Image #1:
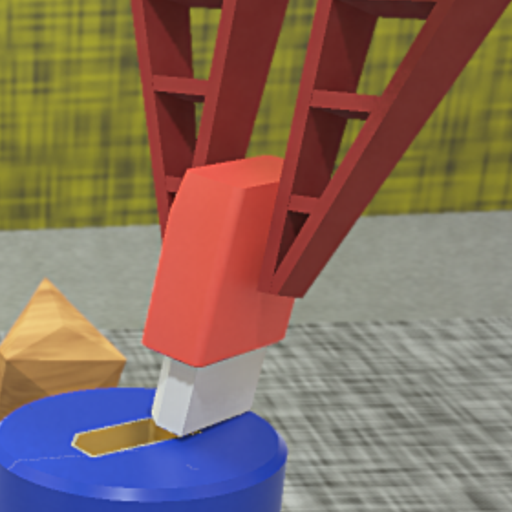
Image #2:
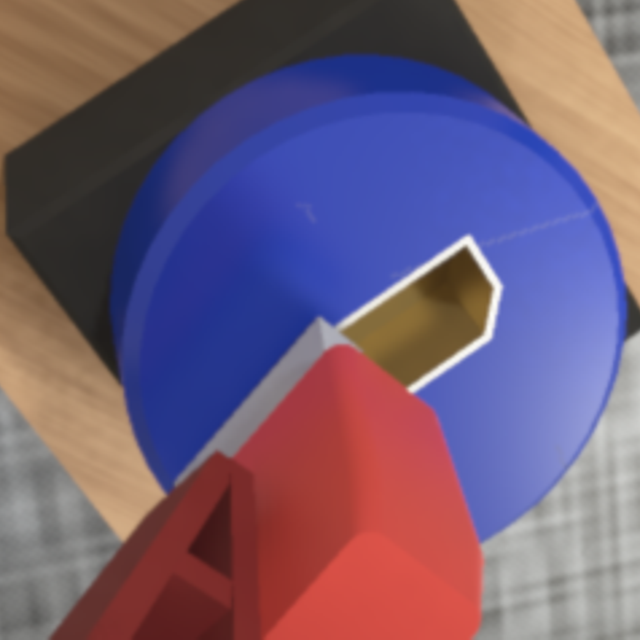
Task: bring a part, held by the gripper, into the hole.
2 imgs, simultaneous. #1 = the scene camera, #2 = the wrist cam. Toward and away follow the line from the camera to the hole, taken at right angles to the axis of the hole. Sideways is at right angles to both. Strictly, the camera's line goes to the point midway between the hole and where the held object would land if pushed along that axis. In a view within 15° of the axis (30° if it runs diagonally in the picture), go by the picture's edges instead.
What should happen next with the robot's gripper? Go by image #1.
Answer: Swing the part's tail end 8° to the left and 2° away from the viewer, pivoting on its leading end. Roll it 17° clockwise, as seen from its tail end. Move the part 10.3 mm to the left and 7.4 mm toward the viewer. Then guide it straight in.
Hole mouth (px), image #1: (130, 435)
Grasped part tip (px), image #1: (195, 414)
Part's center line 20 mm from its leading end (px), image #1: (224, 298)
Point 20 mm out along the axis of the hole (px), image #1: (137, 315)
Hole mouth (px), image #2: (398, 343)
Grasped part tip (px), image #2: (281, 425)
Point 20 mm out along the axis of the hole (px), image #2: (463, 451)
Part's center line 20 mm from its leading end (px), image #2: (292, 540)
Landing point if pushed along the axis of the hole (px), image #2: (279, 418)
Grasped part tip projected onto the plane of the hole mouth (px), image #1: (195, 421)
